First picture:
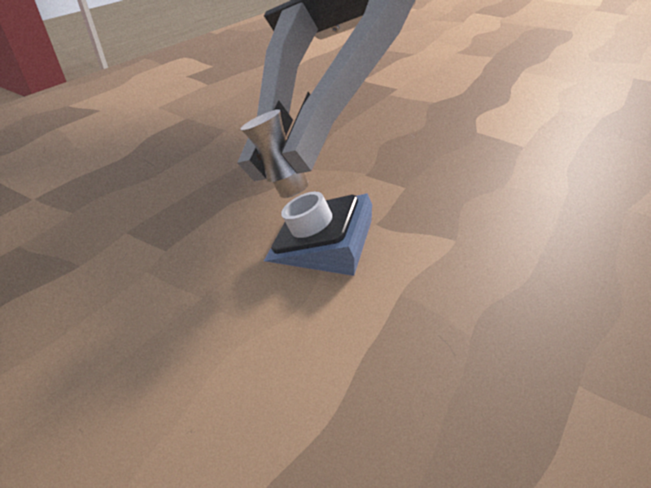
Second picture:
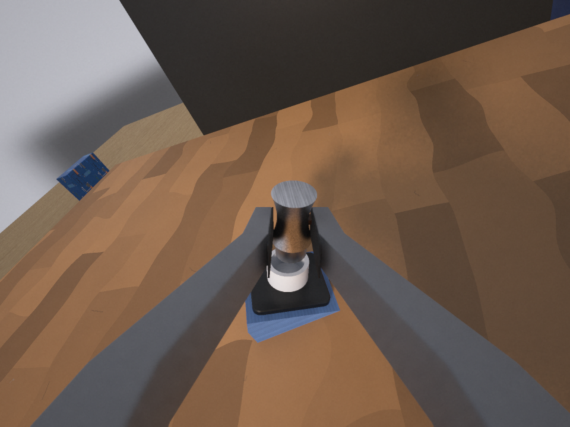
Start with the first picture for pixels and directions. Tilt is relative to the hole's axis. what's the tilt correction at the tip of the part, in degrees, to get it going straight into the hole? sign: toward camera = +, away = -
-4°
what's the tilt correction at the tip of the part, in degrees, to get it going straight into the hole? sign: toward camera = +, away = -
-4°
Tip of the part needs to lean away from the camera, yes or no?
Yes
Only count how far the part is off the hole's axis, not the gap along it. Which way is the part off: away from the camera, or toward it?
away
